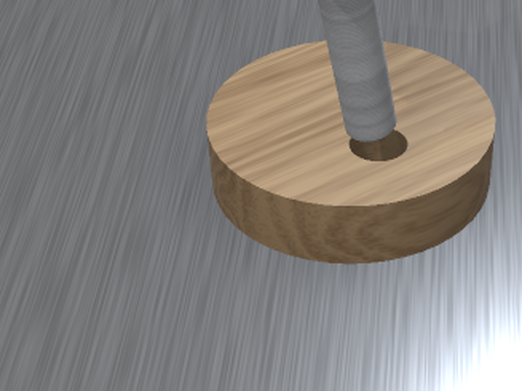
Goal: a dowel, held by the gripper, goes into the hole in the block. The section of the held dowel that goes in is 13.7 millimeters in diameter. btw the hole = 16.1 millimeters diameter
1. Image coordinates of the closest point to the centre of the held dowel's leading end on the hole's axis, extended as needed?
x=378, y=120

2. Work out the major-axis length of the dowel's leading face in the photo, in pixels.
36 px

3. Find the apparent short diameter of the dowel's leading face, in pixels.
24 px

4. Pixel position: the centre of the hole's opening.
x=378, y=143

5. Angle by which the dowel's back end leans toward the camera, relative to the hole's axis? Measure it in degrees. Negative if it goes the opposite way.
+6

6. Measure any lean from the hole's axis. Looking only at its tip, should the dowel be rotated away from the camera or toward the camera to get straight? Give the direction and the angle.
Toward the camera, 6°

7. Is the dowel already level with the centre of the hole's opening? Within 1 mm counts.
No

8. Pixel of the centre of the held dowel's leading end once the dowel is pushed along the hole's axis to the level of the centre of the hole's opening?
x=371, y=153

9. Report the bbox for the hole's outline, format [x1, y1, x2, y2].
[348, 126, 407, 161]

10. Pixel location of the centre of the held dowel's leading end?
x=371, y=129

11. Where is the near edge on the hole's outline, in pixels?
x=378, y=161

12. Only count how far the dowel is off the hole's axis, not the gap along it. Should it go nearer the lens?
No

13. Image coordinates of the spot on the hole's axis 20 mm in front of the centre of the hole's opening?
x=379, y=78

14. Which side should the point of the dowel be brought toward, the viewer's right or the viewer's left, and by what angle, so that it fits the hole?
The viewer's left, 9°

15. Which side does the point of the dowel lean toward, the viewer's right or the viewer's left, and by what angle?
The viewer's right, 9°

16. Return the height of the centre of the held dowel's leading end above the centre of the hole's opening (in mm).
7.4 mm

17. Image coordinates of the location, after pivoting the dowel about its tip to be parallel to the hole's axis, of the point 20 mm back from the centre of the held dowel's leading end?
x=372, y=62

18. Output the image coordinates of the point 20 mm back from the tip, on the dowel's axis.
x=359, y=67
